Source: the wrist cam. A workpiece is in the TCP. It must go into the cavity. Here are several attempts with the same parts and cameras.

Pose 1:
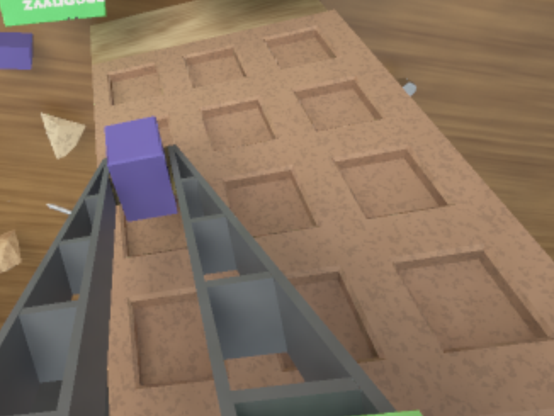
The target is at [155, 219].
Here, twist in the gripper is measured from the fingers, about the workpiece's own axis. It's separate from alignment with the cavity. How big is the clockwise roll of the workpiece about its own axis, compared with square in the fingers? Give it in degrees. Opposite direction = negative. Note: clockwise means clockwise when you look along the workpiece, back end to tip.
0.0
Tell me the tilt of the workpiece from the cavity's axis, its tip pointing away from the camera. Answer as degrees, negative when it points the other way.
0.0
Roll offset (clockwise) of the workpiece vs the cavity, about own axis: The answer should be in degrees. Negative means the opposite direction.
0.0
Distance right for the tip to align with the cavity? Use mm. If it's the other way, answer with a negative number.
0.0

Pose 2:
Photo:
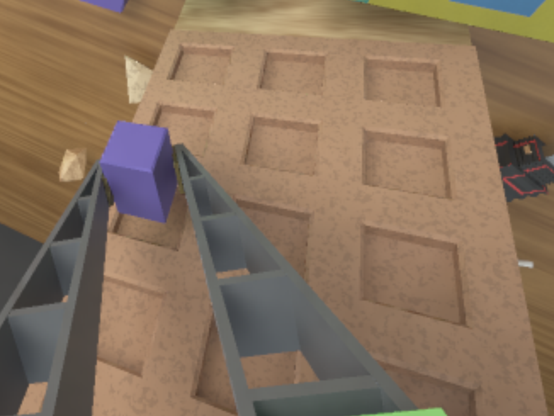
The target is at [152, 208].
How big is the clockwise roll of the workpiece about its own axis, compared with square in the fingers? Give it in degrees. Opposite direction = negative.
25.0
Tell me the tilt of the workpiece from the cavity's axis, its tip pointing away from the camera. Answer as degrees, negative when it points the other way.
0.0
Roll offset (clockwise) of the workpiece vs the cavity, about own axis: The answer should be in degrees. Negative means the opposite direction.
0.0

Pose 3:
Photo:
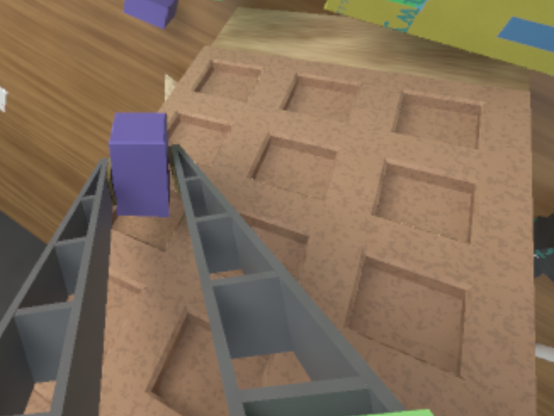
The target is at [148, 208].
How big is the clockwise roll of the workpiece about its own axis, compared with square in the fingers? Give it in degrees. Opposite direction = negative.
8.5
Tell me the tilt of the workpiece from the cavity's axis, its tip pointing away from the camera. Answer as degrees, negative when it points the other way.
-7.4
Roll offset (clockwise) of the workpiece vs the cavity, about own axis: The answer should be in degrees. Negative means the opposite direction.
-25.4

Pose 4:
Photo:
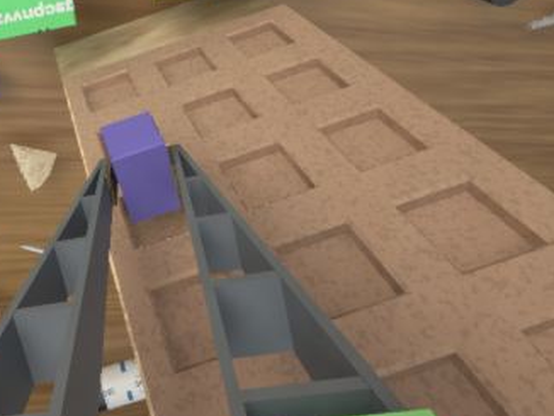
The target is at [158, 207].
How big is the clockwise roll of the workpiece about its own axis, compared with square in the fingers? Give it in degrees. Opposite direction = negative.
-10.6
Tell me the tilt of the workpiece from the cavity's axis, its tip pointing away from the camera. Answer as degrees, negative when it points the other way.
-0.1
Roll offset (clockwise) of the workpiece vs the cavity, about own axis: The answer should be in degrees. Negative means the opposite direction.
0.0
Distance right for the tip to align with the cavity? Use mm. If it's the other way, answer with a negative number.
1.8

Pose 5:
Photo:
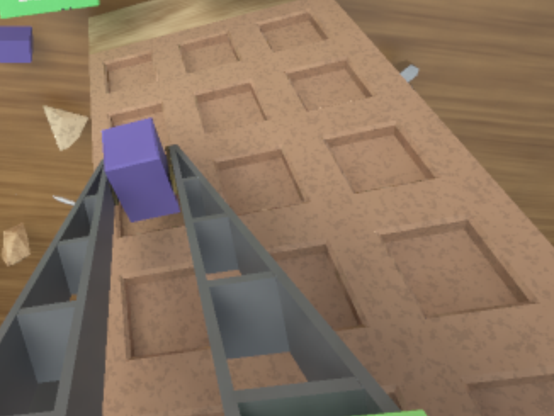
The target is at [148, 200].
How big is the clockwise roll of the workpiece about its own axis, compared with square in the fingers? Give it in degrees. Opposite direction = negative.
-0.1
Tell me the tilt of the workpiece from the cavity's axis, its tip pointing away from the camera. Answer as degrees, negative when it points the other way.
2.0
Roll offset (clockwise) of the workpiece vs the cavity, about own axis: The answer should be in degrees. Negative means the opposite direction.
-0.2
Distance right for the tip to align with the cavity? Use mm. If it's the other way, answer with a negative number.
-1.4

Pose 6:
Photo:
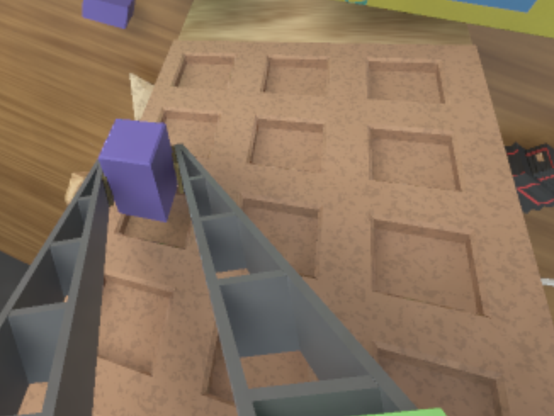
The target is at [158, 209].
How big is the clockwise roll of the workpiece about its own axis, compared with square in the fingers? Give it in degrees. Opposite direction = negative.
24.0
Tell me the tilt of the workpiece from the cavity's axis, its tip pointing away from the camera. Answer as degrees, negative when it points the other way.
0.4
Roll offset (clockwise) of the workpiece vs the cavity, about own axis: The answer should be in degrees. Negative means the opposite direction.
0.0
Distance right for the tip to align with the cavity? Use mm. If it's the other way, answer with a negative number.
1.6

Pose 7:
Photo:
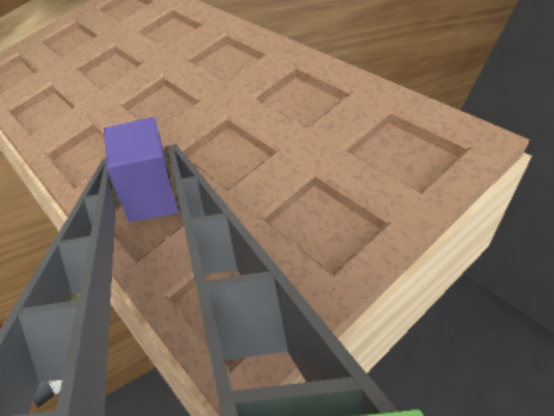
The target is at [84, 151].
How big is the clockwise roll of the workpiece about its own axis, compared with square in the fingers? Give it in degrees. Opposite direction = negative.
0.0
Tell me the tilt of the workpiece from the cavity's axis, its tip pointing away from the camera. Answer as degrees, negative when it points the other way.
0.5
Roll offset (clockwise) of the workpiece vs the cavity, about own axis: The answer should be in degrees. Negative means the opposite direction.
31.1
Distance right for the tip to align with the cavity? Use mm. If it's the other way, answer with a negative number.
-15.0

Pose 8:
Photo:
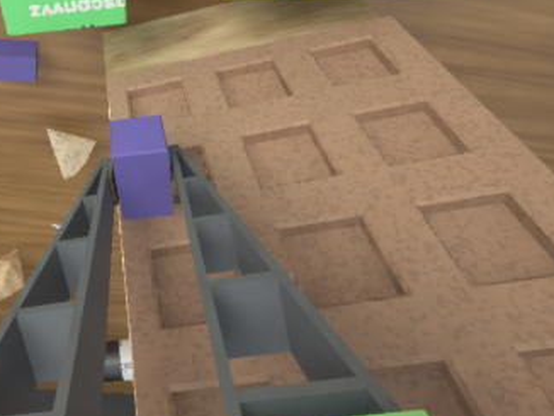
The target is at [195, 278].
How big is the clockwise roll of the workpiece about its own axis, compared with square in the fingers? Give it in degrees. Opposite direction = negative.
0.4
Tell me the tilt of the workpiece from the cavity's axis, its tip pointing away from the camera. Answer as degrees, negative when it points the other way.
-2.9
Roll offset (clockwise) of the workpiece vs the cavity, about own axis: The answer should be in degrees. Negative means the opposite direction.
0.6
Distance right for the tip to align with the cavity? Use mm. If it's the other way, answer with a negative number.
7.4
